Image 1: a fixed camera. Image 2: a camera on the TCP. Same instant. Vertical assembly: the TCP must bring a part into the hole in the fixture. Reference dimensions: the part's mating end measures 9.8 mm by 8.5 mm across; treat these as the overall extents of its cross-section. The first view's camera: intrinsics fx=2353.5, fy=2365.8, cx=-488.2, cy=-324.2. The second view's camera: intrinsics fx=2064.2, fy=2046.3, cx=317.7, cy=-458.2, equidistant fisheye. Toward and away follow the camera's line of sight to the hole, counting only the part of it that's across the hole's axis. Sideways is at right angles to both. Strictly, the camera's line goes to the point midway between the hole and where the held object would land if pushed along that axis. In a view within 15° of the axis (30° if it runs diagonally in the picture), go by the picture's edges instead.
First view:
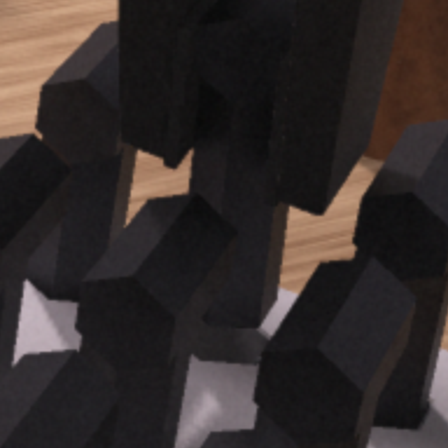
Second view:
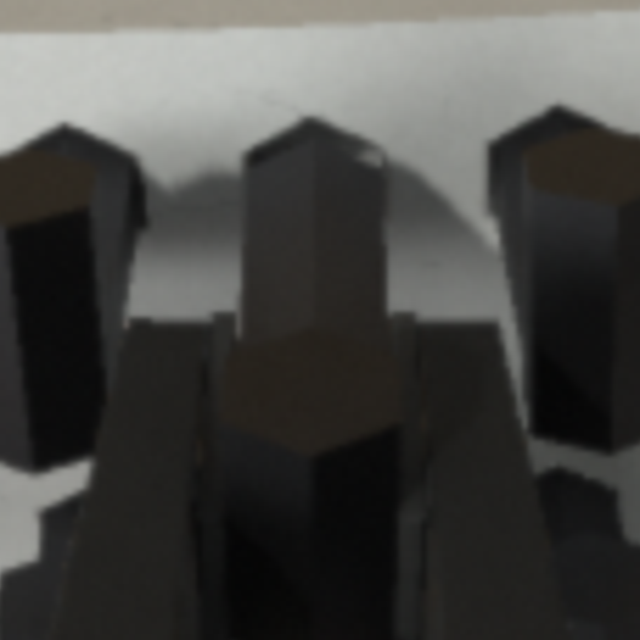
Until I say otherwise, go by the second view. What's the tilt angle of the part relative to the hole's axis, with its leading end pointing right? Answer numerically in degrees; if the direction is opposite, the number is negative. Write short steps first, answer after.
Leading end at (315, 195)
30 mm back along its center line: (312, 519)
If it were straight, that would be at (319, 460)
The difference has a component of 8.5 px left
At about 19.67 px/mm, that's 8.5 / 19.67 = 0.4 mm
Its back end leans asin(0.4 / 30) = 1° that way, so its leading end points right
So: 1

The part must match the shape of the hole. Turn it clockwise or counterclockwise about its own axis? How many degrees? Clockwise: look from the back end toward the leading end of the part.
Counterclockwise, 2°

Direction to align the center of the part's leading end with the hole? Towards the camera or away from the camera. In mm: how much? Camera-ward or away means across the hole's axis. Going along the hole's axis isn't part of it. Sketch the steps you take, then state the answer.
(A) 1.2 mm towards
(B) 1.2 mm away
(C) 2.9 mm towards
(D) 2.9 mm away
The second view: leading end at (315, 195), hole at (315, 188)
The first view: leading end at (226, 302), hole at (217, 333)
Let g be the gap along the axis, d the offset away from the second view's camera, and s the offset to the right in the second view
s ≈ 0.0 mm
In the second view it looks 0.4 mm out along the axis: 0.46 g + 0.89 d = 0.4
In the first view it looks 3.2 mm out along the axis: 0.83 g - 0.54 d - 0.14 s = 3.2
Solving: g = 3.1 mm, d = -1.2 mm
So: B

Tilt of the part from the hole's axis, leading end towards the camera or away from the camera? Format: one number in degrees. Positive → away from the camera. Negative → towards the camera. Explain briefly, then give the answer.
Leading end at (315, 195)
30 mm back along its center line: (312, 519)
If it were straight, that would be at (319, 460)
The difference has a component of 61.9 px away from the camera
At about 15.25 px/mm, that's 61.9 / 15.25 = 4.1 mm
Its back end leans asin(4.1 / 30) = 8° that way, so its leading end points towards the camera
So: -8
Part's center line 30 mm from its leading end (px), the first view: (255, 57)
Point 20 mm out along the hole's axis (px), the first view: (249, 162)
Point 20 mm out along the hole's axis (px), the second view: (317, 347)
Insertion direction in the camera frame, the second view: [-0.01, -0.16, 0.99]
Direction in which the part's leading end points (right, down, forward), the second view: [0.00, -0.29, 0.96]
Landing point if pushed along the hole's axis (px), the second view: (314, 173)
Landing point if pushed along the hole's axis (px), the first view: (221, 327)
